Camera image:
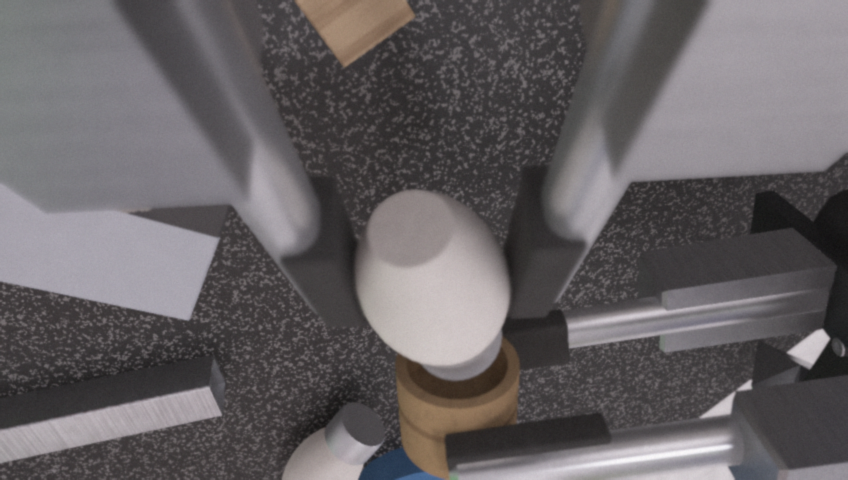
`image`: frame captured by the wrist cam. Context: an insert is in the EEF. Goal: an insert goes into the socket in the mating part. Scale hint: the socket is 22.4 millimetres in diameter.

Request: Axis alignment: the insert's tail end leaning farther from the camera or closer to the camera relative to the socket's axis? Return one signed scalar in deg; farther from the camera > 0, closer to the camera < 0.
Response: -32
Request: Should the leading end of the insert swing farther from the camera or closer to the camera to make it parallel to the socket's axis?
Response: closer
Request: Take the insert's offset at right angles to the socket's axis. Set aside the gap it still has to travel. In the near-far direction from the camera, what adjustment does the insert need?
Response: Move it nearer the camera.
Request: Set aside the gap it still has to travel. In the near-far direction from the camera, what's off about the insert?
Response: It's too far from the camera.
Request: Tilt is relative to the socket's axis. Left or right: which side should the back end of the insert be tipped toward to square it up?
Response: Right
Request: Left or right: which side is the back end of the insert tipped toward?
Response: Left
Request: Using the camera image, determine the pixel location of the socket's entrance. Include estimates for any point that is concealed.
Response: [456, 361]
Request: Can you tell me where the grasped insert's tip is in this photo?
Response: [456, 336]
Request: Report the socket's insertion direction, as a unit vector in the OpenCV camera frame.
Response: [0.04, 0.86, 0.51]
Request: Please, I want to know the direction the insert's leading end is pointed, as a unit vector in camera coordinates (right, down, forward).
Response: [0.18, 0.45, 0.88]
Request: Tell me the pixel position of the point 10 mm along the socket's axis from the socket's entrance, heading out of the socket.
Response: [456, 326]
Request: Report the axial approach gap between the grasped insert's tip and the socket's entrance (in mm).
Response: 6.3
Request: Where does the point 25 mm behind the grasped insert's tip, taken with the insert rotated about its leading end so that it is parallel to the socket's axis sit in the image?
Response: [455, 236]
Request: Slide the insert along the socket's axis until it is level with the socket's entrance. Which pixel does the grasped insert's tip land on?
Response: [456, 358]
